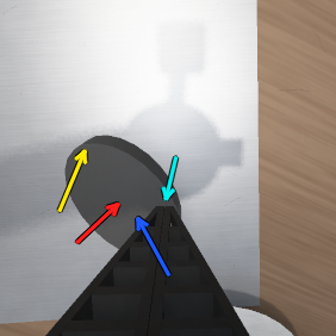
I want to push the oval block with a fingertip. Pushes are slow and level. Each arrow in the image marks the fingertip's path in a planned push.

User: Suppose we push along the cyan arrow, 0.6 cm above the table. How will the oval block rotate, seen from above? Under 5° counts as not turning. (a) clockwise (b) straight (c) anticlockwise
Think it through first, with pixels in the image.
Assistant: The push goes from (175, 157) to (166, 198).
In the image, it goes mostly down.
The center of mass is at (128, 196). Projected to the push's height, it's at (129, 191).
The push's line passes right of the center of mass.
Pushing down, right of the center of mass, turns it clockwise.
Answer: a
